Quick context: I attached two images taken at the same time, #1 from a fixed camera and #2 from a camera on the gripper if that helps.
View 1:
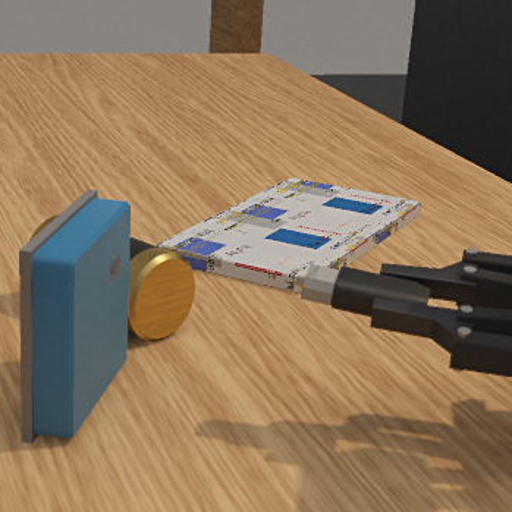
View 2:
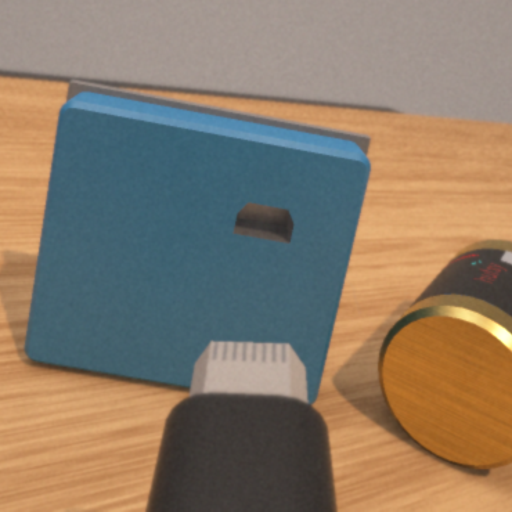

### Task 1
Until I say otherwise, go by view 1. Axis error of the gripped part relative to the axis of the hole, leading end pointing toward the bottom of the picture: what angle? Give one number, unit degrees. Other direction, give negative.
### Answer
-6.0
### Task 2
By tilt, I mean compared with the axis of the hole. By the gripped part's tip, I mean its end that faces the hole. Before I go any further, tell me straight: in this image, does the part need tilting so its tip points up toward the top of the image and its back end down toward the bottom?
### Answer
No
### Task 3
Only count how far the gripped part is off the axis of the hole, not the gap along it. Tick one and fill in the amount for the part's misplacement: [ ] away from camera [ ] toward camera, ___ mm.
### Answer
Toward camera, 9.6 mm
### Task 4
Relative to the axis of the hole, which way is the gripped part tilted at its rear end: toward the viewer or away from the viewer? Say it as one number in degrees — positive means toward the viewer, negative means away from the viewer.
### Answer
0.6
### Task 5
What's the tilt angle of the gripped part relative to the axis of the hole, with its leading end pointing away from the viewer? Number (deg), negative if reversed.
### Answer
0.6
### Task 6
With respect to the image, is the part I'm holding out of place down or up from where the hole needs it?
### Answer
up
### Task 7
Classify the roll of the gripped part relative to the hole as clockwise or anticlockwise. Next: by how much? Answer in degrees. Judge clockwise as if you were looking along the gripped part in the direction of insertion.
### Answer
10.9 deg anticlockwise
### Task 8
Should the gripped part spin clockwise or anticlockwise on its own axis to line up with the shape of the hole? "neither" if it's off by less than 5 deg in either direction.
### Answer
Clockwise
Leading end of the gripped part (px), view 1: (306,279)
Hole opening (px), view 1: (115,268)
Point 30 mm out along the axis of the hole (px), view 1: (188,277)
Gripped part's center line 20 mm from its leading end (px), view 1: (357,291)
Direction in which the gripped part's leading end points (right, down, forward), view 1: [-0.96, -0.23, 0.16]
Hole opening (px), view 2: (265,222)
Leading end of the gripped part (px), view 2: (249,369)
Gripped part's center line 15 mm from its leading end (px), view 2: (245,459)
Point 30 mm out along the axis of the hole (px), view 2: (272,274)
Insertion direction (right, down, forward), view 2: [0.00, -0.17, 0.99]
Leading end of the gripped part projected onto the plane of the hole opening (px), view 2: (241,189)
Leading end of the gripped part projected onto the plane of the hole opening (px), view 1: (110,256)
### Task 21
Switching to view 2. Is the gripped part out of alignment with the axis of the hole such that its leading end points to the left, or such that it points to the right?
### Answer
Right
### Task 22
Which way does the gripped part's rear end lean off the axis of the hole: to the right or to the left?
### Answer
Left
